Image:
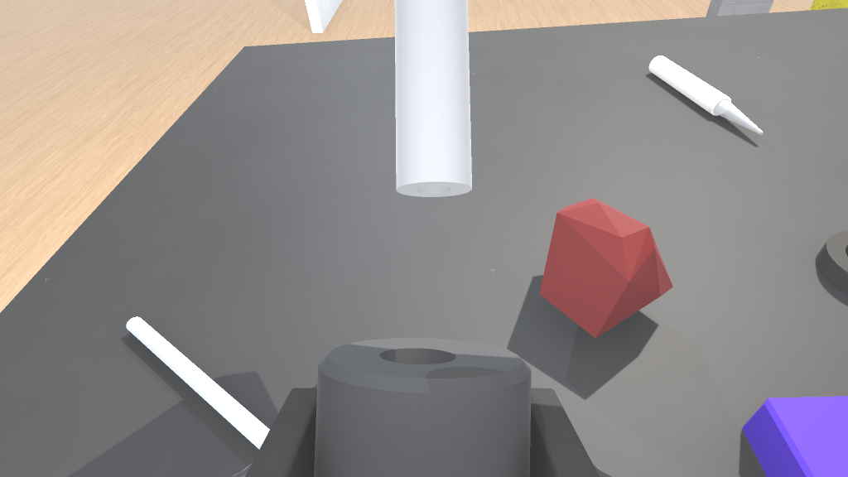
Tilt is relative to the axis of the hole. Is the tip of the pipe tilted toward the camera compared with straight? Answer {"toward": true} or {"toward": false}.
{"toward": true}
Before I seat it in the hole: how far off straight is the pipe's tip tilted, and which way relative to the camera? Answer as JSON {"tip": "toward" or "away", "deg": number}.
{"tip": "toward", "deg": 2}
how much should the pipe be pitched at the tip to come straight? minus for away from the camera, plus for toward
-2°
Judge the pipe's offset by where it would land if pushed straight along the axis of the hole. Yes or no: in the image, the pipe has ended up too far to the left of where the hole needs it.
No
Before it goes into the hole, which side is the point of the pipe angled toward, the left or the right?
It's angled toward the right.
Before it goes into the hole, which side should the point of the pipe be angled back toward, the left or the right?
It should be angled back toward the left.
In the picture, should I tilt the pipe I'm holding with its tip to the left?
Yes
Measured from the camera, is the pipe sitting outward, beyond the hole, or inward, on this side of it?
Inward
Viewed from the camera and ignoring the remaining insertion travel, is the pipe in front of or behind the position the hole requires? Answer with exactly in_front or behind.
in_front
